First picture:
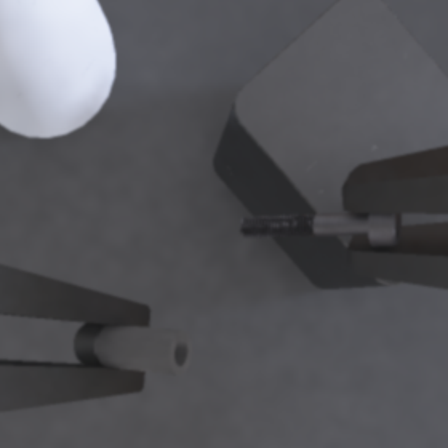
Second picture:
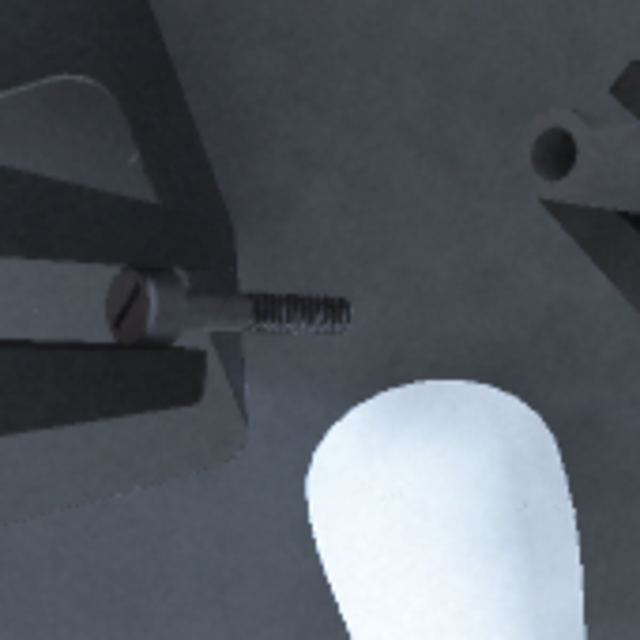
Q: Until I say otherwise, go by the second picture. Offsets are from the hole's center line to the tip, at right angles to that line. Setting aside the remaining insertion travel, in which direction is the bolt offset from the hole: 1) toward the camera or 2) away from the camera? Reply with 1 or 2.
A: 2
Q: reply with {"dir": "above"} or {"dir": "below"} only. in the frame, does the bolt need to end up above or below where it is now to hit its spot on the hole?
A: {"dir": "above"}
